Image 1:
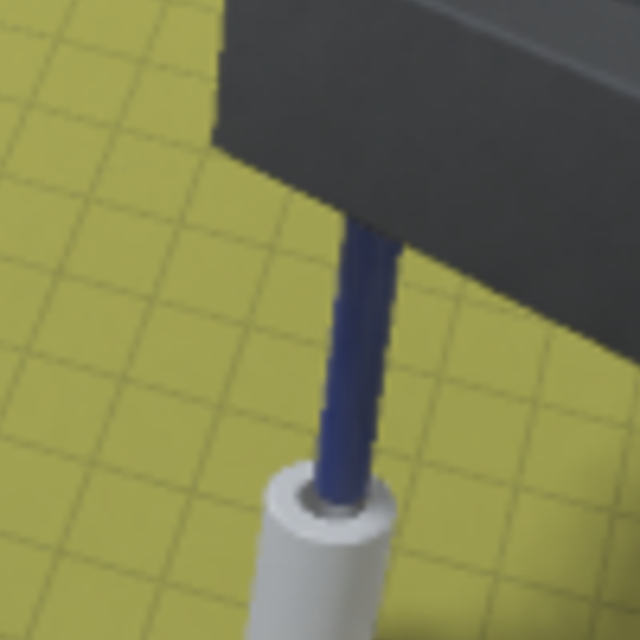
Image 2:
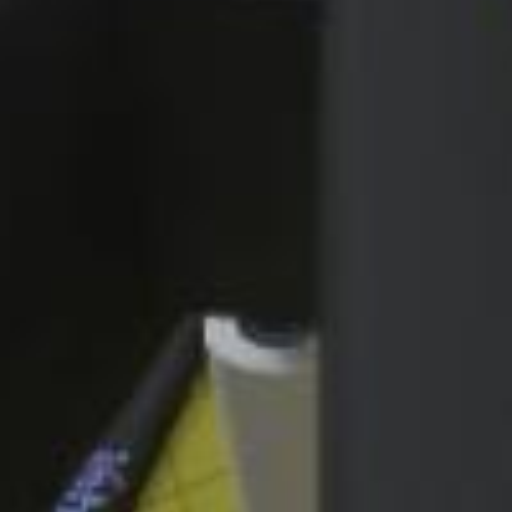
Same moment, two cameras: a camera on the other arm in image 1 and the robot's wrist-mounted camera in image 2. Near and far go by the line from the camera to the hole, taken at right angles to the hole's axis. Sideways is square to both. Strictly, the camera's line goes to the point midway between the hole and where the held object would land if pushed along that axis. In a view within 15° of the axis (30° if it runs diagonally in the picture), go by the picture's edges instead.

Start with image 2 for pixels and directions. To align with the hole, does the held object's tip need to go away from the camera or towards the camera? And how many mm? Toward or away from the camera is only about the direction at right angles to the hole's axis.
Away, 0.6 mm
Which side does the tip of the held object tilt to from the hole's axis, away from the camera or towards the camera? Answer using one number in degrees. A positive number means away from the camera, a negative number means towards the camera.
-1
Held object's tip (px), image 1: [339, 499]
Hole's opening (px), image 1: [332, 497]
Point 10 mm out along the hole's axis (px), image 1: [348, 397]
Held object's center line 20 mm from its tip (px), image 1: [365, 296]
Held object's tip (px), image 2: [275, 327]
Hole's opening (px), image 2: [278, 323]
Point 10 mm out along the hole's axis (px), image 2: [260, 211]
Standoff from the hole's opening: 0.2 mm
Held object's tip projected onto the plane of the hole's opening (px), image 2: [275, 328]
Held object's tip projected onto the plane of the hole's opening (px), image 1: [338, 501]
